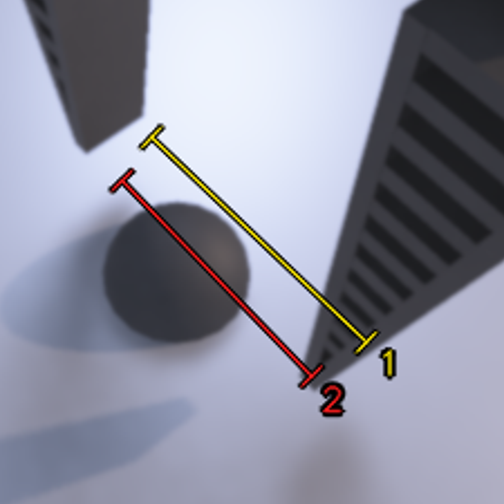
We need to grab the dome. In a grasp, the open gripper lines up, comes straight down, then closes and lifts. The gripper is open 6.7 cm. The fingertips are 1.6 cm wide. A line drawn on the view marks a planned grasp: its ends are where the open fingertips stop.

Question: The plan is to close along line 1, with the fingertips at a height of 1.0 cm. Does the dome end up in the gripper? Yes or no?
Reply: No
